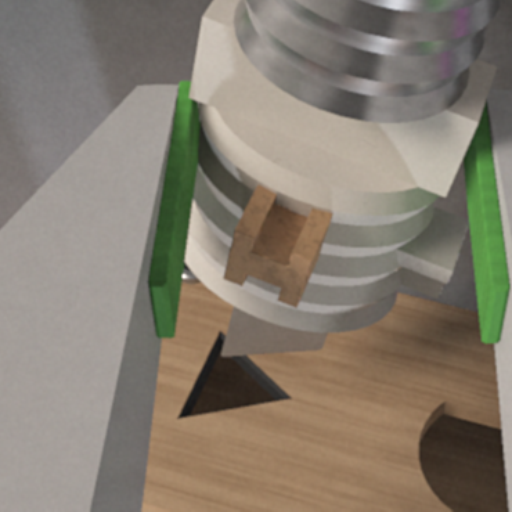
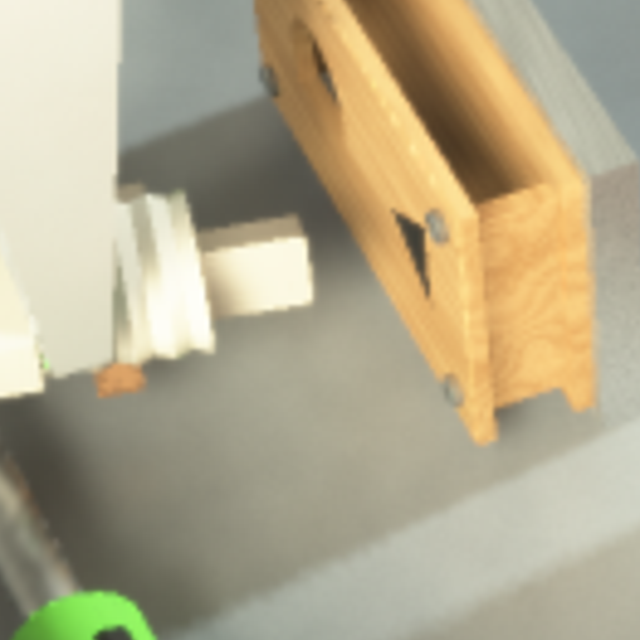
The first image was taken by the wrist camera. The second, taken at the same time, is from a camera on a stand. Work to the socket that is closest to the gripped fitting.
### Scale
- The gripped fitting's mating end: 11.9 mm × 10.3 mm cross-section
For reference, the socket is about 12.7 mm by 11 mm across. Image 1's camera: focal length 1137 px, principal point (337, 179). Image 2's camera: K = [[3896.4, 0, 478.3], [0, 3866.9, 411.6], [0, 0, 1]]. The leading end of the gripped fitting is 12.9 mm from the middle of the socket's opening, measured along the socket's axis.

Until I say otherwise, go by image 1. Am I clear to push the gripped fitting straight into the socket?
Not yet. Swing the gripped fitting's tail end 11° to the left and 5° further from the camera, pivoting on its leading end. Move the gripped fitting 4.8 mm to the left and 2.4 mm further from the camera. Then push it straight in.
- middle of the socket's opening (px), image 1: (229, 381)
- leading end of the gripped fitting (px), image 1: (266, 329)
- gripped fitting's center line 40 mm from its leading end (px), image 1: (340, 84)
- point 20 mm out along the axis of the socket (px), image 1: (221, 277)
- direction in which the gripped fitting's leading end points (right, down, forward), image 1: [-0.21, 0.65, 0.73]
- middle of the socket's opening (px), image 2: (415, 247)
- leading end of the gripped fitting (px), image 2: (305, 251)
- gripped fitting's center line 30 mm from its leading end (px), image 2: (71, 291)
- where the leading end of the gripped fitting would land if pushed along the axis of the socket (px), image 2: (399, 219)
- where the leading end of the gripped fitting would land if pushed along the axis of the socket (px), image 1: (269, 394)
